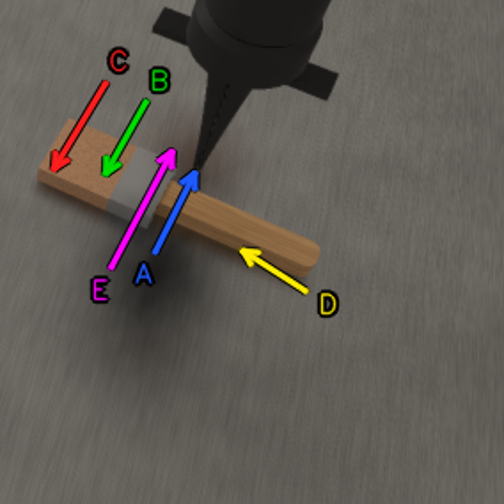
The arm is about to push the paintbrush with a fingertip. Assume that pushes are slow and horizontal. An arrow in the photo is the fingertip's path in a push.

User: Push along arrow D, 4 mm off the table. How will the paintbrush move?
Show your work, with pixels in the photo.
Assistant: The push goes from (305, 291) to (242, 250).
In the photo, it goes mostly left.
The center of mass is at (156, 193).
The push's line passes through the center of mass.
Pushing left, through the center of mass, slides it with almost no turn.
Answer: It slides along with almost no turn.
